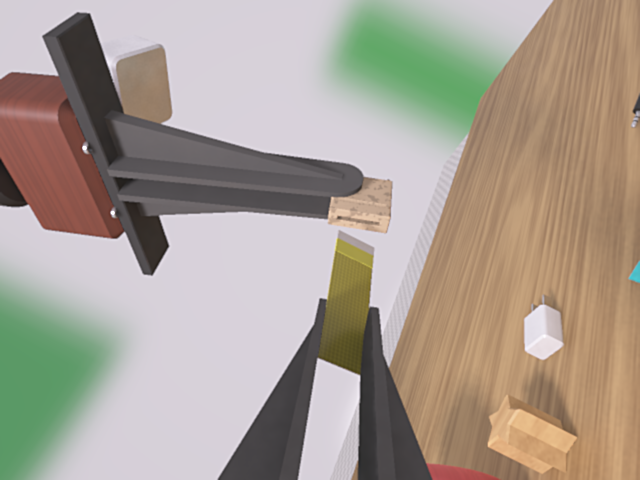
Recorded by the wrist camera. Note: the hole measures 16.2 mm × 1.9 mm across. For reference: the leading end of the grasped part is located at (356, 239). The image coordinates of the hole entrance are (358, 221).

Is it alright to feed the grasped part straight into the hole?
No. Roll the grasped part 24° counterclockwise, as seen from its back end. Shift the grasped part 1.8 mm farther from the camera. Then push it straight in.
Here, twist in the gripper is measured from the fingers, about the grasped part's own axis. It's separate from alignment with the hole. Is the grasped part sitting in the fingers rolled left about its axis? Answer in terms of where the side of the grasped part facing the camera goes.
no
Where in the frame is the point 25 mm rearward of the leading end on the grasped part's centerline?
(349, 294)
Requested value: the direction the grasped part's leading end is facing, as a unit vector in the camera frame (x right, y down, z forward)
[0.14, -0.71, 0.69]
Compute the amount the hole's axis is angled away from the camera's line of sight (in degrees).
43
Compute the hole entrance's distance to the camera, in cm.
18.0 cm
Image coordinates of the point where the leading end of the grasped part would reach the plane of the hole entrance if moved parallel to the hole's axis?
(358, 217)
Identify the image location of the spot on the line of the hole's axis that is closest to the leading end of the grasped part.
(355, 242)
